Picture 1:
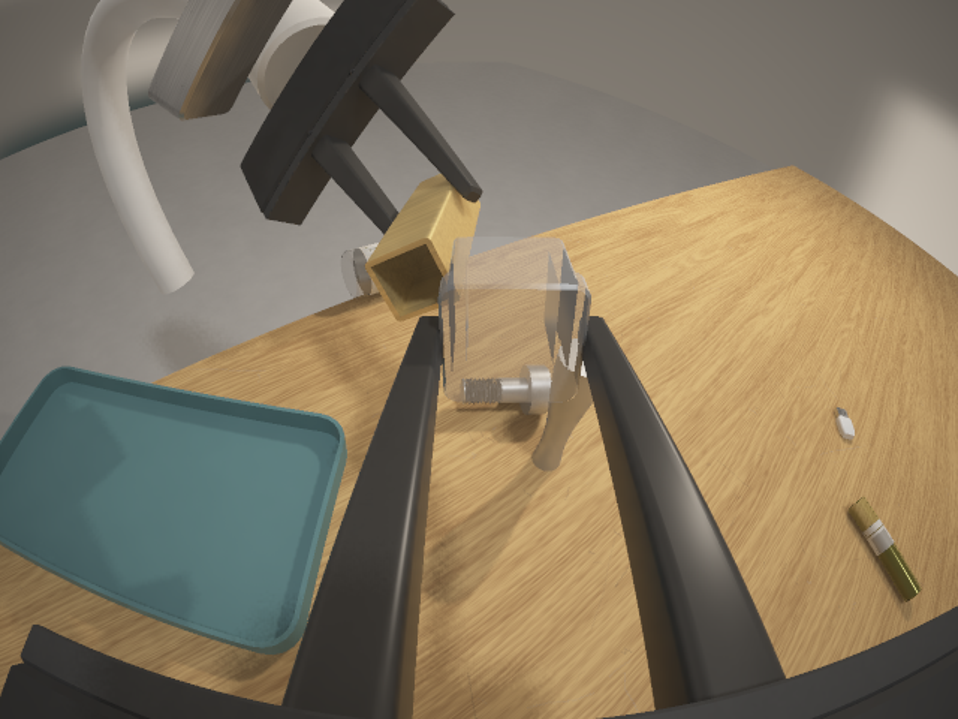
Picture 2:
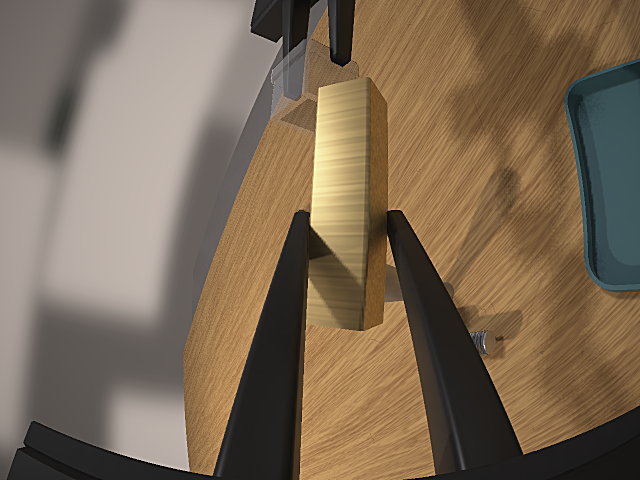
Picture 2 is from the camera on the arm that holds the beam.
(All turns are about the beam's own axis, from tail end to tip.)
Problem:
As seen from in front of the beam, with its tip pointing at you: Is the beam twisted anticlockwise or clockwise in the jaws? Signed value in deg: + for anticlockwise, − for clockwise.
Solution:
-27
